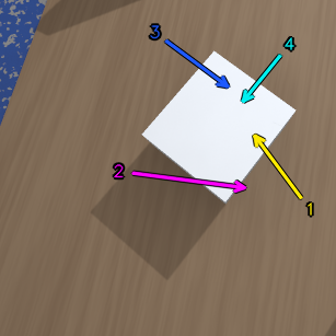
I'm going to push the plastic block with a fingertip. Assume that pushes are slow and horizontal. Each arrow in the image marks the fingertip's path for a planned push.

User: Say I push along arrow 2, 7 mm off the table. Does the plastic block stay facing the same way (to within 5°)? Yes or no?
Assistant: No

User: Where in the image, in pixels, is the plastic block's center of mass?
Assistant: [220, 129]

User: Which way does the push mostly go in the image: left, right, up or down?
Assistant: right

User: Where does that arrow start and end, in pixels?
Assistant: From [133, 173] to [244, 187]
